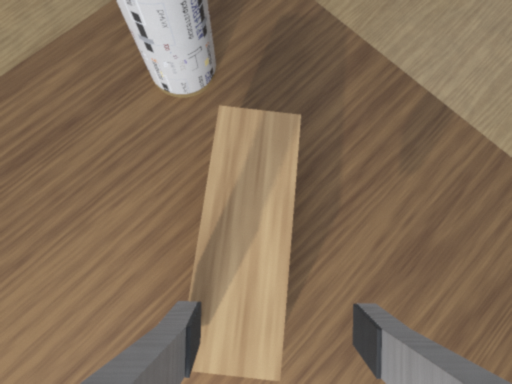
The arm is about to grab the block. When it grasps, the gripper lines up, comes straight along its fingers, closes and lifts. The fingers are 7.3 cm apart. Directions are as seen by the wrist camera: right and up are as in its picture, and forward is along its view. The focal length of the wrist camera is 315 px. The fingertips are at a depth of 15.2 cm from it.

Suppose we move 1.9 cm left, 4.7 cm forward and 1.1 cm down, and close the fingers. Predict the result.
It's held firmly, and lifts cleanly.

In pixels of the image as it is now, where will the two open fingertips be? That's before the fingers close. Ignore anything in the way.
(184, 308) and (300, 310)

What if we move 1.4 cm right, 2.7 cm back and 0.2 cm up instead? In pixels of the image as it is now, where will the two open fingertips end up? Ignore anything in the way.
(225, 345) and (408, 347)
